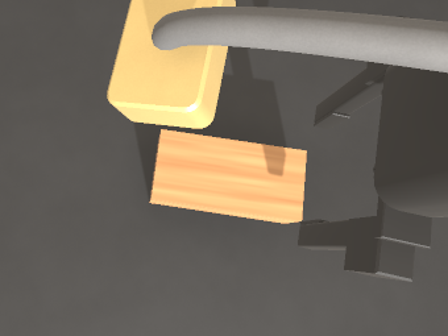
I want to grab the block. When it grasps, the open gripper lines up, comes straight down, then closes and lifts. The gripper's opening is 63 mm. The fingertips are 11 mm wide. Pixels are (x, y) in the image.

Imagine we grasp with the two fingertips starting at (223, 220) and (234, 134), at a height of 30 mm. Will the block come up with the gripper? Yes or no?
Yes
